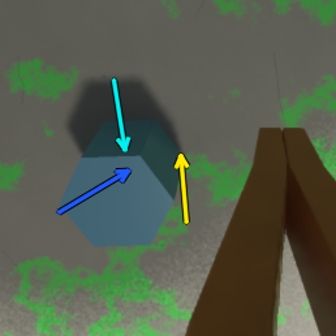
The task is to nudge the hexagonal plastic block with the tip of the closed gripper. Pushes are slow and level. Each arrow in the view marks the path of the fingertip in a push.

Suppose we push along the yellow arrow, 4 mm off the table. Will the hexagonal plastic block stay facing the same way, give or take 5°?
No

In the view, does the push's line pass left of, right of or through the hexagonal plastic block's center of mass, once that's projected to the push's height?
Right of it

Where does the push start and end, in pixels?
From (186, 222) to (180, 156)
